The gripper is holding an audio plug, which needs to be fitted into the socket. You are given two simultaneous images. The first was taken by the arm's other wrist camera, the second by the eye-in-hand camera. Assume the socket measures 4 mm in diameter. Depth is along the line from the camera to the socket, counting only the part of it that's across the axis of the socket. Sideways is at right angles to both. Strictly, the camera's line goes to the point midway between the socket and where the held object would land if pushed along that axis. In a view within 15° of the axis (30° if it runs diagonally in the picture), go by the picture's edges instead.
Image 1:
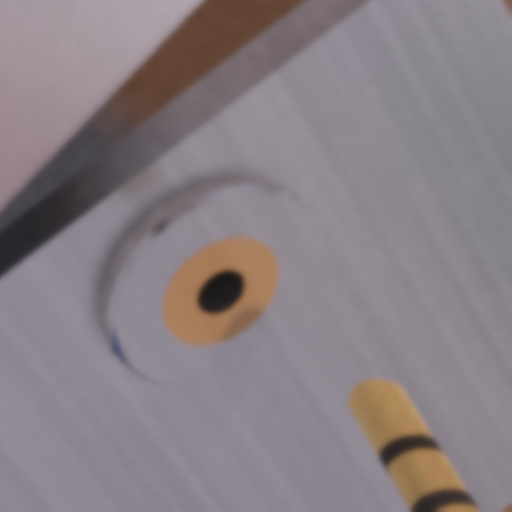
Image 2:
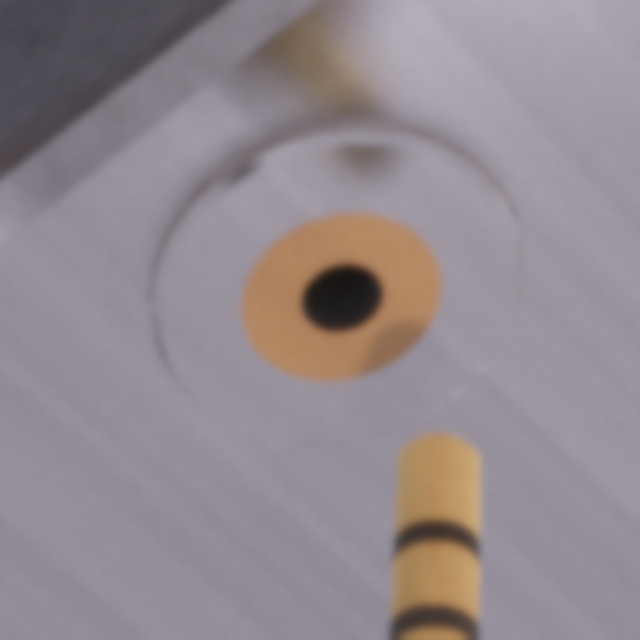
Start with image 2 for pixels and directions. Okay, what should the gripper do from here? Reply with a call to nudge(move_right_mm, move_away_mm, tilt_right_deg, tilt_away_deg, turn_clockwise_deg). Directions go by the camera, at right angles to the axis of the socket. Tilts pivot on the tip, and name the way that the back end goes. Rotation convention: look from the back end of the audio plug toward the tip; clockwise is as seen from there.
nudge(-2.8, -0.1, 13, -11, 0)
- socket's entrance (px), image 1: (220,291)
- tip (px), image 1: (370,389)
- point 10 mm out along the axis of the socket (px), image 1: (327,394)
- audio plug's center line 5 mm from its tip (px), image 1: (415,462)
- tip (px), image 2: (439,450)
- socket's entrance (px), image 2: (342,297)
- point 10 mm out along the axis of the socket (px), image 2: (372,458)
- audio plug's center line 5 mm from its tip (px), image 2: (436,563)
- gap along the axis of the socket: 10.4 mm
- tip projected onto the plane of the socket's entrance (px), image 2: (401,284)
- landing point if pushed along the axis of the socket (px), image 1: (255,283)
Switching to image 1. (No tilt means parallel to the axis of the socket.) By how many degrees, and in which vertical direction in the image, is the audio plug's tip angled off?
17° up
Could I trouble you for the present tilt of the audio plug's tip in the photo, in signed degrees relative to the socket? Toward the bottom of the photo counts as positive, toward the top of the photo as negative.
-17°
